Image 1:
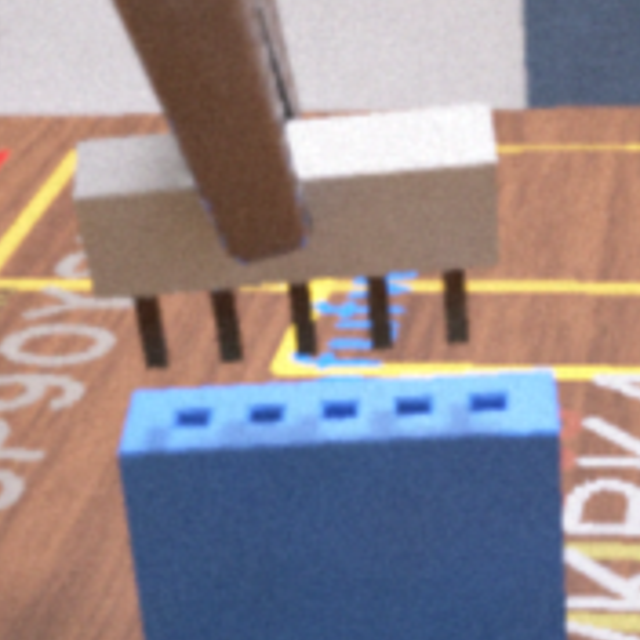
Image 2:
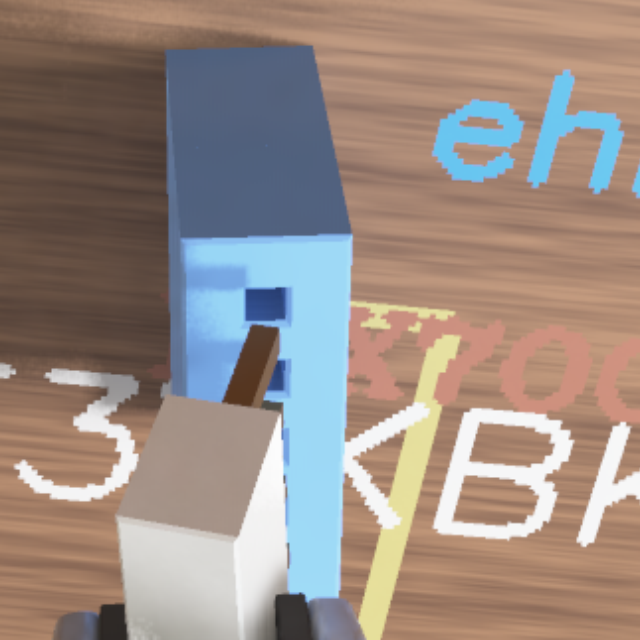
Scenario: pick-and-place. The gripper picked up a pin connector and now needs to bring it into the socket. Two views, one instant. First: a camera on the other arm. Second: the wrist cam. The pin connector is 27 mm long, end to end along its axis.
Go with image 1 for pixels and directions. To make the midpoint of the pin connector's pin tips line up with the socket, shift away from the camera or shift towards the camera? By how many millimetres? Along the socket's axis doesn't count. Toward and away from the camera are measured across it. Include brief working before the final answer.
Image 1: leading end at [306, 348], socket at [339, 409]
Image 2: leading end at [273, 482], socket at [264, 447]
Let g be the gap along the axis, d the offset away from image 1's camera, and s the offset to the right in image 1
s ≈ -2.8 mm
In image 1 it looks 6.8 mm out along the axis: 0.89 g + 0.46 d = 6.8
In image 2 it looks 0.4 mm across the axis (right is positive): 1.0 d - 0.02 s = 0.4
Solving: g = 7.5 mm, d = 0.3 mm
Final answer: towards, 0.3 mm

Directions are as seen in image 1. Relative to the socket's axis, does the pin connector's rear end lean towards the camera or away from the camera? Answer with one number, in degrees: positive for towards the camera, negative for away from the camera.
18

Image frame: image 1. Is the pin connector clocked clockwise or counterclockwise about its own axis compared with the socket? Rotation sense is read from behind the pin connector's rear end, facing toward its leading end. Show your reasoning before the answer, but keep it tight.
Across its leading end, its midline runs from [146, 362] to [468, 335]
Matched to the socket, that would run from [146, 356] to [468, 340]
So it's rolled about 3° counterclockwise
Final answer: counterclockwise
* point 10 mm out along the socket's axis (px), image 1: [331, 325]
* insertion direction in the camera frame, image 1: [0.09, 0.88, 0.47]
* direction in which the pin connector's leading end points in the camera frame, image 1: [0.09, 0.69, 0.72]
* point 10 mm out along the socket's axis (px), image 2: [274, 529]
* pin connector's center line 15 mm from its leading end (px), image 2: [230, 612]
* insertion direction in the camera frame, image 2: [0.01, -0.46, 0.89]
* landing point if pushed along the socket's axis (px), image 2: [265, 423]
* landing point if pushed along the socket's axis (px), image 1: [312, 410]
